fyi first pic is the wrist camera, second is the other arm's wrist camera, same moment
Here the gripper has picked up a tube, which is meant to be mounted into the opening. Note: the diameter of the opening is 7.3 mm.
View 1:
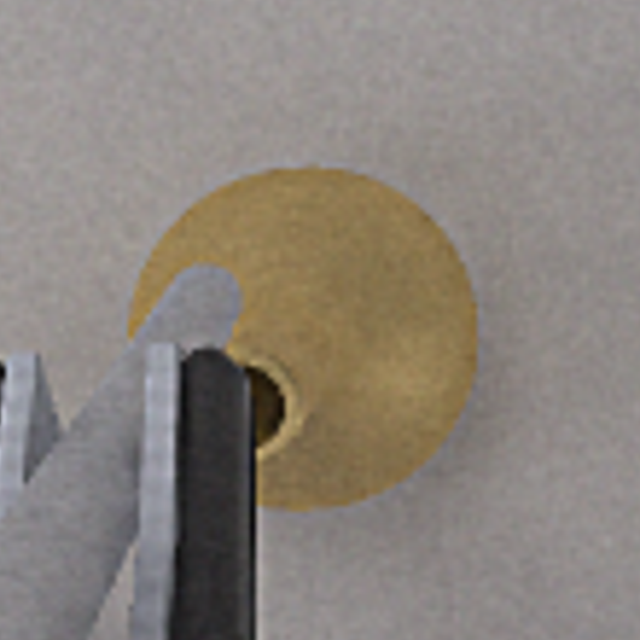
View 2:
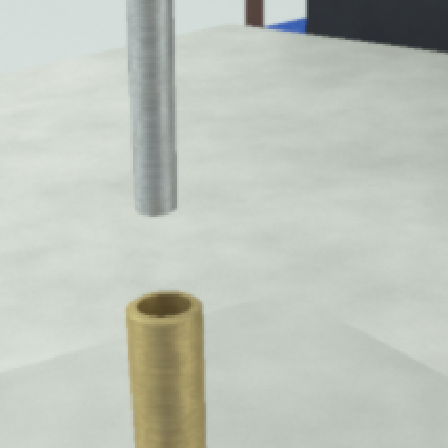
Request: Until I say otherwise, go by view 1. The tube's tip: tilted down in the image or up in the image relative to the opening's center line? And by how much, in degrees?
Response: up, 6 degrees
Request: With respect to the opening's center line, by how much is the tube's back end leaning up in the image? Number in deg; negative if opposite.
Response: -6
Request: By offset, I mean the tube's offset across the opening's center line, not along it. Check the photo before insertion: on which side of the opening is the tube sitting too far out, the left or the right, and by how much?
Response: The left, 1.6 mm
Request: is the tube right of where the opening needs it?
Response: no
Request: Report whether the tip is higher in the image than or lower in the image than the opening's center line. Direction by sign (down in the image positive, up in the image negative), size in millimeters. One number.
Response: -9.5
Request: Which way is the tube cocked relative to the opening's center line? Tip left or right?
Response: left
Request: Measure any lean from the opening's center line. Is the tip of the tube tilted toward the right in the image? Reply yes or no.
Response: no
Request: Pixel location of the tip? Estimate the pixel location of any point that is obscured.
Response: (205, 299)
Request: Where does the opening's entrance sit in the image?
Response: (240, 407)
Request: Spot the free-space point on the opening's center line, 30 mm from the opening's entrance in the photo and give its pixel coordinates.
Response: (192, 460)
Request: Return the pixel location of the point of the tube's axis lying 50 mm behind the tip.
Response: (114, 455)
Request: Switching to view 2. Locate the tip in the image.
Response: (155, 207)
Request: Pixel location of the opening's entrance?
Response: (164, 305)
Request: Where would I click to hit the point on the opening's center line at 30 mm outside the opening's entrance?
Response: (153, 68)
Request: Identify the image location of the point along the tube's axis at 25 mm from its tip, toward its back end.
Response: (150, 14)
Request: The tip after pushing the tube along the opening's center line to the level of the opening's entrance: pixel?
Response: (158, 276)
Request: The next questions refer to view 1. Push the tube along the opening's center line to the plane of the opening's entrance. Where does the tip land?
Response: (220, 291)
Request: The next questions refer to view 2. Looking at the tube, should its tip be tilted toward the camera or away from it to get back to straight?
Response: toward
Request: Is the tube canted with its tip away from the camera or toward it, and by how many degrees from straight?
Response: Tip away from the camera, 6°
